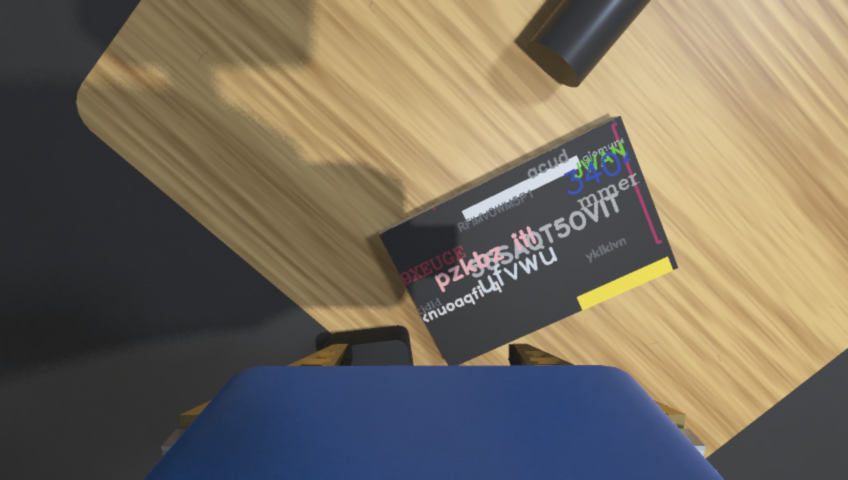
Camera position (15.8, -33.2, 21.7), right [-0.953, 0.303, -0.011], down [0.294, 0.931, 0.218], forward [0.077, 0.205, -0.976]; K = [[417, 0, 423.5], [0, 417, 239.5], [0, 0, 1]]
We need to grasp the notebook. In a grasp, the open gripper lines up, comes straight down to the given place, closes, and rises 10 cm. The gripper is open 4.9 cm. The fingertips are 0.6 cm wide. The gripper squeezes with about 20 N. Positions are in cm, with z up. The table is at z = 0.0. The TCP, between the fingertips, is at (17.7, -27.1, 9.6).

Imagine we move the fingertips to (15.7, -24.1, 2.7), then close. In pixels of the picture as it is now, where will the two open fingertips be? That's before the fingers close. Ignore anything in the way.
(435, 326) and (536, 326)

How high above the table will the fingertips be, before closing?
2.7 cm

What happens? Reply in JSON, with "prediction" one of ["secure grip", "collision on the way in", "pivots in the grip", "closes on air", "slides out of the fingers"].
{"prediction": "closes on air"}
